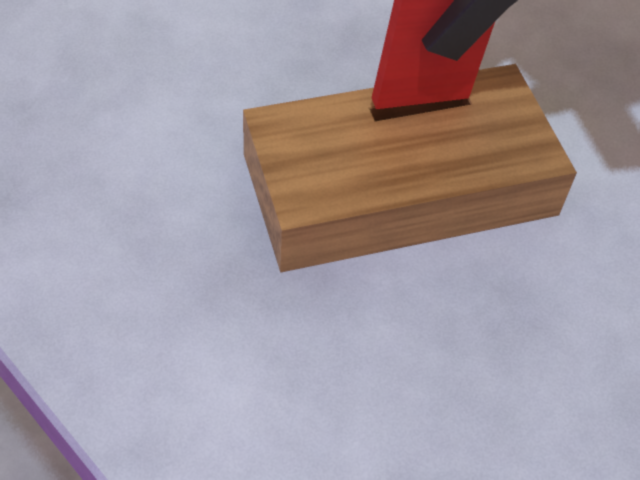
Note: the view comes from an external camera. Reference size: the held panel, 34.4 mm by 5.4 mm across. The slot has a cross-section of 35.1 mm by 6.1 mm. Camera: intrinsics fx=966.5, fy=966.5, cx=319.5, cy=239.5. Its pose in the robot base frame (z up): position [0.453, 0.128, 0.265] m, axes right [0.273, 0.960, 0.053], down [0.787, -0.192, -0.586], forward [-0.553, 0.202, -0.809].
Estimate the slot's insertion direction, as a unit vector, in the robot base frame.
[0.00, 0.00, -1.00]
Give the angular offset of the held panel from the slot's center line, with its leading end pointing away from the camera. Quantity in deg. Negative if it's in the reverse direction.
-2
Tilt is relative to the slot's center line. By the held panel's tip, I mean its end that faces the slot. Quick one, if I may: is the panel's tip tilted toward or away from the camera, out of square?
Toward
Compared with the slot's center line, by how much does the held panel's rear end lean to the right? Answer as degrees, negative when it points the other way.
+4
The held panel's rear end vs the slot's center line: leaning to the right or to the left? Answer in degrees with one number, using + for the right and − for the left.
+4
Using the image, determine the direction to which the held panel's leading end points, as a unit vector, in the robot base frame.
[0.00, -0.08, -1.00]
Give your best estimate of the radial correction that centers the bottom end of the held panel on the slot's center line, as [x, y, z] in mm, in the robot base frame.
[1.1, 0.0, 0.0]
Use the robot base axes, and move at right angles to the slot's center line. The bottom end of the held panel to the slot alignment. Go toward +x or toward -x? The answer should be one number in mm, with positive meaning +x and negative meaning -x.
+1
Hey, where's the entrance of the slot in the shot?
(420, 105)
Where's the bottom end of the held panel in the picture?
(420, 98)
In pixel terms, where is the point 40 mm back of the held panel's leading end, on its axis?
(446, 6)
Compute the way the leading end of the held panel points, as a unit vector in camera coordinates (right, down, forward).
[-0.12, 0.60, 0.79]
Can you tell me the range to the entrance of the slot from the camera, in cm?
33.9 cm
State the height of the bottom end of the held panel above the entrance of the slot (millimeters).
3 mm
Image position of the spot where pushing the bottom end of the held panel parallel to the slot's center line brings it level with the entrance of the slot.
(419, 103)
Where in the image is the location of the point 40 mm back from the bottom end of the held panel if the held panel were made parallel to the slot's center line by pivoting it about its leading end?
(438, 7)
